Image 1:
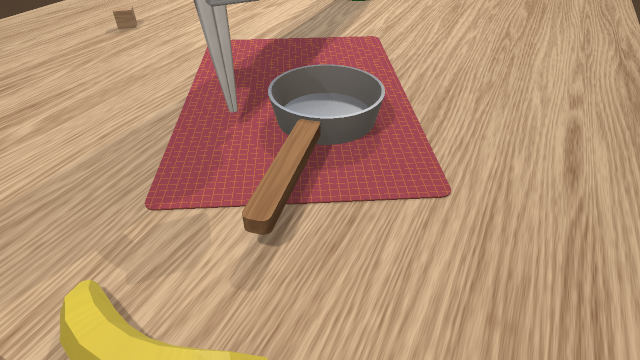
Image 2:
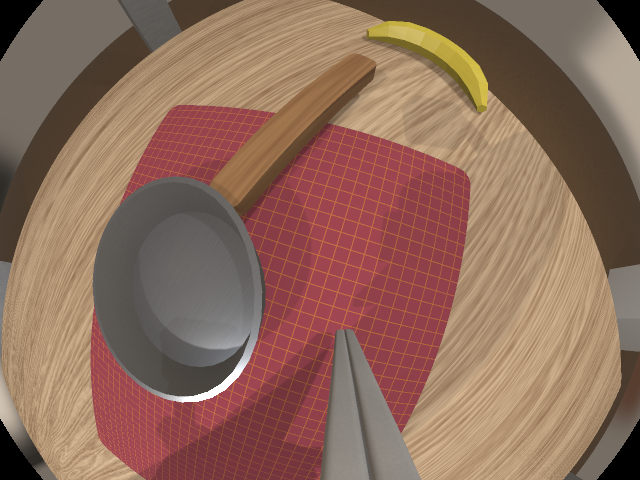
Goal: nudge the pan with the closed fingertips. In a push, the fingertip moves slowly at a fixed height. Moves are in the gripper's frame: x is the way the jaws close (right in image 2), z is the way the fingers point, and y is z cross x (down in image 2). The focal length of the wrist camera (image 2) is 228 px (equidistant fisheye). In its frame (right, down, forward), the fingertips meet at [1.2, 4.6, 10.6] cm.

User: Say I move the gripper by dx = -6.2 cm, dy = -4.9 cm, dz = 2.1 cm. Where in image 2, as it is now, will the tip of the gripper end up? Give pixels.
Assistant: [225, 229]

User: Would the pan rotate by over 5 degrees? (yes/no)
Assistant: yes

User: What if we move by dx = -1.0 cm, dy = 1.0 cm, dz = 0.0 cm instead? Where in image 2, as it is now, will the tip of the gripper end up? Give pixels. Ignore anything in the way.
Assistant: [324, 347]

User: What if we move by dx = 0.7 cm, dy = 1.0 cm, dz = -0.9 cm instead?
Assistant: [360, 358]

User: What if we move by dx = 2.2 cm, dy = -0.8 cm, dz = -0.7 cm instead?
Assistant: [392, 324]

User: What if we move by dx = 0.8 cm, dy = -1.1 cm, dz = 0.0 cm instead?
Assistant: [362, 312]

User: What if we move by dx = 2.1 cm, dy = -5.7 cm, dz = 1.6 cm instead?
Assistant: [385, 211]
